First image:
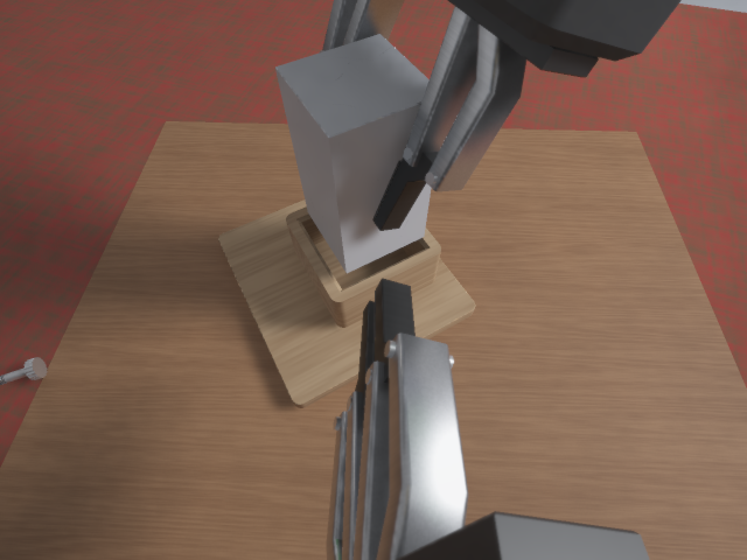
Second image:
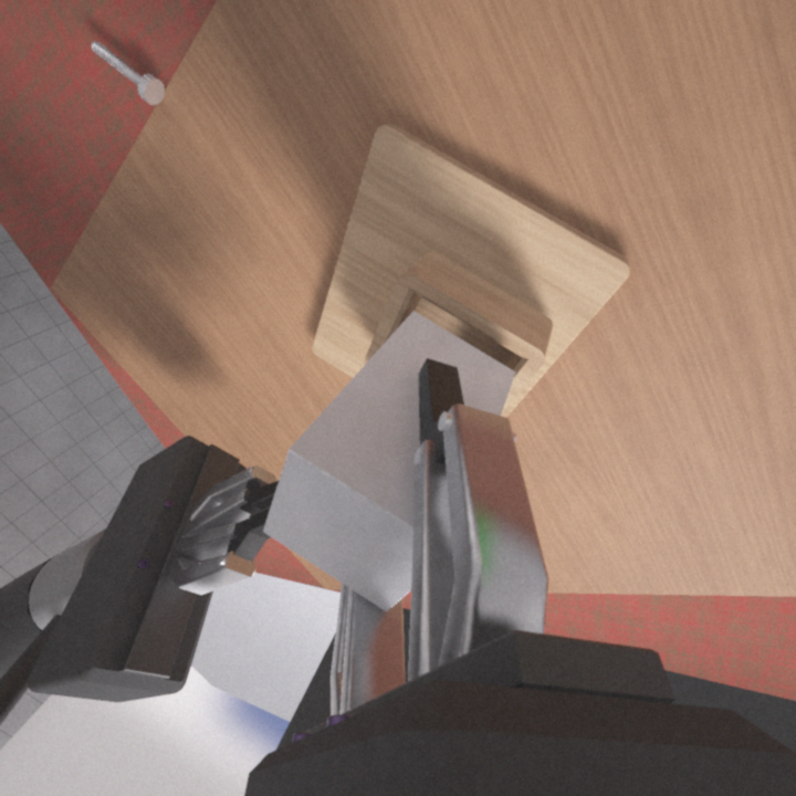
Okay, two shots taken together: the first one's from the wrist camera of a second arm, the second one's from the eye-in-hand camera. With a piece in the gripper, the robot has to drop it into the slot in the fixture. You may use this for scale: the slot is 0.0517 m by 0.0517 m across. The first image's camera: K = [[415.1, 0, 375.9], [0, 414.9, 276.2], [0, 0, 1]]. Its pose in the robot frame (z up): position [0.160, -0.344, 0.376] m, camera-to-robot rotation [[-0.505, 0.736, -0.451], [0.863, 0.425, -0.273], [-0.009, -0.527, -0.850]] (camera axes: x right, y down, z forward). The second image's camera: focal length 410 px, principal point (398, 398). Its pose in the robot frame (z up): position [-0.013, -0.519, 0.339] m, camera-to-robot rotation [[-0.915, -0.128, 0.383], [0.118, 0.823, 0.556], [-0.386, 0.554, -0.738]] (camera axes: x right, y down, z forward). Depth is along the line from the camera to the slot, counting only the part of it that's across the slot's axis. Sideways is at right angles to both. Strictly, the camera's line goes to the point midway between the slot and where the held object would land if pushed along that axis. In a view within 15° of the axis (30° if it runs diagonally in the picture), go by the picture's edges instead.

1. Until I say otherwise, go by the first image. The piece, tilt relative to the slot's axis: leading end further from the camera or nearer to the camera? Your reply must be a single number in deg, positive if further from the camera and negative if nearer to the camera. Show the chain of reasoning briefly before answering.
Leading end at (364, 224)
50 mm back along its center line: (361, 154)
If it were straight, that would be at (361, 153)
The difference has a component of 0.1 px nearer to the camera
At about 1.55 px/mm, that's 0.1 / 1.55 = 0.1 mm
Its back end leans asin(0.1 / 50) = 0° that way
Final answer: 0

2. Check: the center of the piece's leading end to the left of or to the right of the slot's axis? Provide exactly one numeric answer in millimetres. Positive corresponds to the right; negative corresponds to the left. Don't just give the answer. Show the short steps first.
Leading end at (364, 224), slot at (361, 233)
Gap along the axis ≈ 6.2 mm
Pushed straight in, it lands at (365, 231)
Its miss has a component of 3.6 px to the right
Scale that way ≈ 1.78 px/mm
Offset = 3.6 / 1.78 = 2.0 mm
Final answer: 2.0
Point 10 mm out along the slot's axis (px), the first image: (360, 221)
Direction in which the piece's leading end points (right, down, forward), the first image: [0.01, 0.53, 0.85]
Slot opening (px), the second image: (439, 371)
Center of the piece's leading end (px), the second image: (439, 380)
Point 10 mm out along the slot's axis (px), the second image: (432, 383)
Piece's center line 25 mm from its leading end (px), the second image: (419, 414)
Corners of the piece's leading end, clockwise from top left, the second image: (413, 310), (516, 371), (460, 440), (376, 388)
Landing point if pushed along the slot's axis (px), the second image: (443, 373)
